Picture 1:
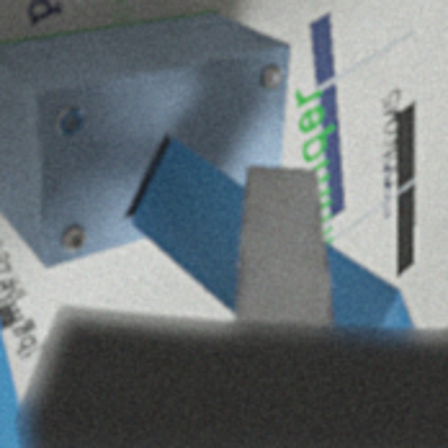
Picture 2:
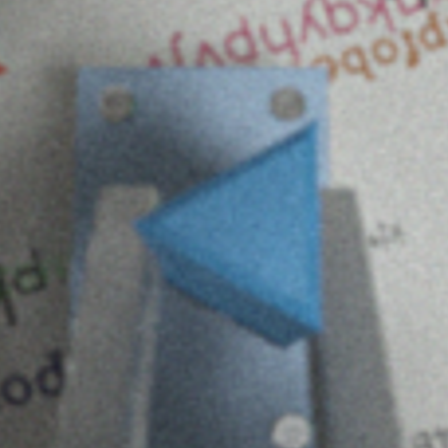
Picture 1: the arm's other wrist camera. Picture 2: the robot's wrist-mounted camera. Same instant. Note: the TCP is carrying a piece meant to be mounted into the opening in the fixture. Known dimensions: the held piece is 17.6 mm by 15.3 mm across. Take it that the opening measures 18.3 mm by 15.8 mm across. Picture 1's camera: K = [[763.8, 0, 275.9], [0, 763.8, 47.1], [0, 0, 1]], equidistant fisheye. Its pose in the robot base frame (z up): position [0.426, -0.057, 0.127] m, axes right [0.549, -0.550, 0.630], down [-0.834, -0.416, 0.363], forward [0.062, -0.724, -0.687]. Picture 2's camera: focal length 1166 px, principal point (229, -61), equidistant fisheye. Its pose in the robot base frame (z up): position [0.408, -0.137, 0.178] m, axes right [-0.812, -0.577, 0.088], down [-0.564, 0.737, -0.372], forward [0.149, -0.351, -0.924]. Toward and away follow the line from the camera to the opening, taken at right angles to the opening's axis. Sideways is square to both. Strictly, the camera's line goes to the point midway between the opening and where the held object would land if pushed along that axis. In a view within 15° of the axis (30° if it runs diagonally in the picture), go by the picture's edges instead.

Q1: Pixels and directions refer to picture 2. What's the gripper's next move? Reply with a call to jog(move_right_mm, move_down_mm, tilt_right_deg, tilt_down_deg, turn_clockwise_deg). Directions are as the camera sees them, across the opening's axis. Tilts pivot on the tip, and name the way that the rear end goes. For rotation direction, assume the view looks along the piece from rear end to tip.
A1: jog(0.0, 0.1, 0, 0, 0)

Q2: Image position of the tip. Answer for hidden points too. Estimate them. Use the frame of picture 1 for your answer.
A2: (168, 184)

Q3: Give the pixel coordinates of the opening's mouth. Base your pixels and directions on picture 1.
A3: (165, 182)

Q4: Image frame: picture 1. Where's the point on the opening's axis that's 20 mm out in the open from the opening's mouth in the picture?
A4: (229, 231)

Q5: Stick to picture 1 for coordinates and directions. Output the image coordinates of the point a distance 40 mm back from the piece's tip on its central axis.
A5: (314, 294)

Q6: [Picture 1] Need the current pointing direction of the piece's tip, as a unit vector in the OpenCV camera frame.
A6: [-0.63, -0.28, 0.72]

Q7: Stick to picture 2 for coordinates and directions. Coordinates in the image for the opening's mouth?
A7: (244, 282)

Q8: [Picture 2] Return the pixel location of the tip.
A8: (245, 280)

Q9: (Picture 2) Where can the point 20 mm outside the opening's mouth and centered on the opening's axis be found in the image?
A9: (247, 266)

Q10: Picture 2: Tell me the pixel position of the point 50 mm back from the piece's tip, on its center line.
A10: (255, 231)

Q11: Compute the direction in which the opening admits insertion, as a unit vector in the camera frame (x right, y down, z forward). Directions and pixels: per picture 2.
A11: [0.00, 0.37, 0.93]

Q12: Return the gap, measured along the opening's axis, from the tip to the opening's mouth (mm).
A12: 1.1 mm

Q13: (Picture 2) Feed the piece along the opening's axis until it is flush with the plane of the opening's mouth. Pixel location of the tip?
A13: (244, 281)

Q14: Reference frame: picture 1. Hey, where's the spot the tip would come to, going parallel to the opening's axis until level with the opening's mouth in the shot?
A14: (165, 182)
